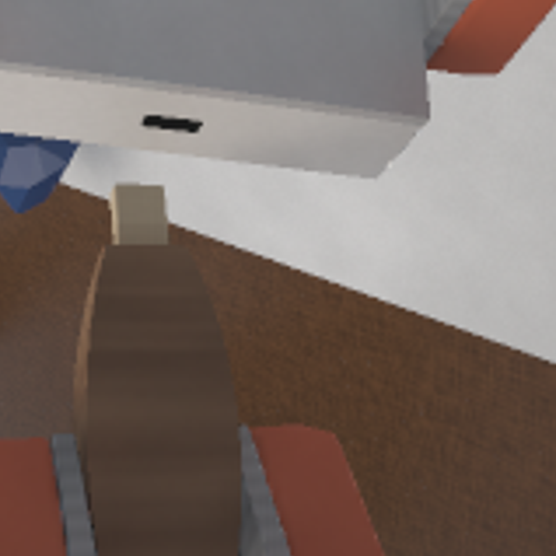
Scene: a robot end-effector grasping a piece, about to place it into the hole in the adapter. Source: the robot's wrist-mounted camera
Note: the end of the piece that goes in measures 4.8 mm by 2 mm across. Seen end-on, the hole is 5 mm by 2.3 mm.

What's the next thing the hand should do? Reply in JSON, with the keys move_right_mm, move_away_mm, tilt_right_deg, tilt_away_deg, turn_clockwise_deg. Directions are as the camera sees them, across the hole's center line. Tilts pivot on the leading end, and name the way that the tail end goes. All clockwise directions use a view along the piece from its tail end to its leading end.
{"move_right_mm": 2.8, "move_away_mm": -9.4, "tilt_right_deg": -8, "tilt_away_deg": 3, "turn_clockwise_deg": -3}

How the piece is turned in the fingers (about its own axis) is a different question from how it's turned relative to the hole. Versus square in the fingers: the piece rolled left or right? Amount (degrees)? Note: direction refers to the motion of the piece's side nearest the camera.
Can't tell exactly from this view: probably between 20° left and 11° right. I'd look again from closer, or from another side.

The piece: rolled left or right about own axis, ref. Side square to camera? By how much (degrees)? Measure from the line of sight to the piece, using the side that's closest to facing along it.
Can't tell exactly from this view: probably between 9° right and 40° right. I'd look again from closer, or from another side.
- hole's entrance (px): [171, 123]
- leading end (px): [136, 189]
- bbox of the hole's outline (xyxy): [140, 114, 203, 133]
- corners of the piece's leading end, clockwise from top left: [113, 183], [164, 185], [158, 195], [108, 193]
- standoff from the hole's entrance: 2 mm
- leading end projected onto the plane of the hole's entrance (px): [137, 170]
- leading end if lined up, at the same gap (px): [171, 144]
